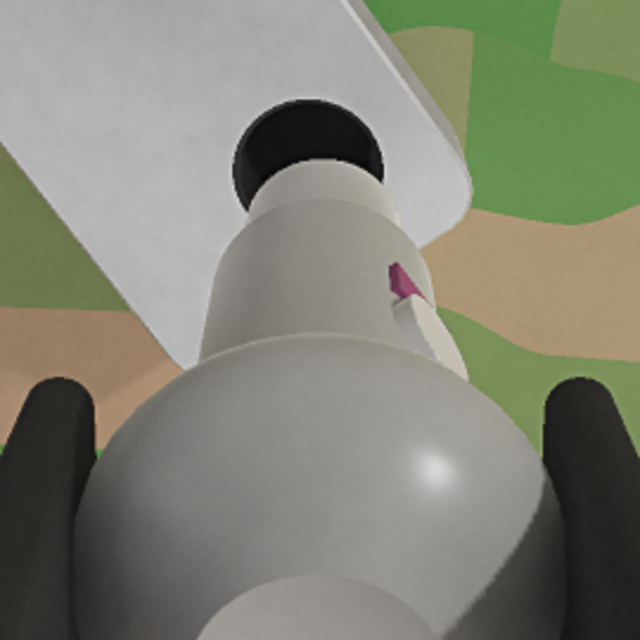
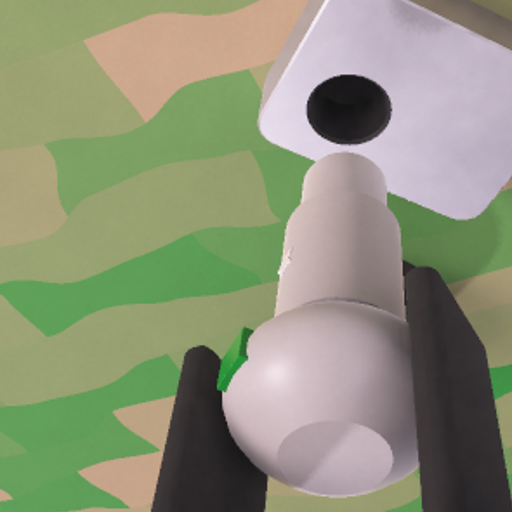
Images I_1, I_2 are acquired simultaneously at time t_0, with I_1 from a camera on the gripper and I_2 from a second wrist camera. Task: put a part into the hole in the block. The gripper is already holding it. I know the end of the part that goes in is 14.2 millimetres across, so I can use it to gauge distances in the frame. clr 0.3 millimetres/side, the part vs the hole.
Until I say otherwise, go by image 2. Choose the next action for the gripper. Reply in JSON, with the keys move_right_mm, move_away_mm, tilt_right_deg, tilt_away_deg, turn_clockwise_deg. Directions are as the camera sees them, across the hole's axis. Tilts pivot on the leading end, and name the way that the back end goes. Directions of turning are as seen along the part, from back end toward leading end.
{"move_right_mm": 0.6, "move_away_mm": -2.2, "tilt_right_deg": 1, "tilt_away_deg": 3, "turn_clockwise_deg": 0}
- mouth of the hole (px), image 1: (308, 171)
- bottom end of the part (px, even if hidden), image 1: (323, 228)
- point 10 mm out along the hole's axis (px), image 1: (307, 207)
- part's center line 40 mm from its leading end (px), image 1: (319, 529)
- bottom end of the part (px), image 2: (345, 184)
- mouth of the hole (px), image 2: (349, 110)
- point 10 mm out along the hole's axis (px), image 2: (348, 142)
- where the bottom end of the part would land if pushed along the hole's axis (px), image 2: (345, 120)
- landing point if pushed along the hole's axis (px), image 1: (322, 156)
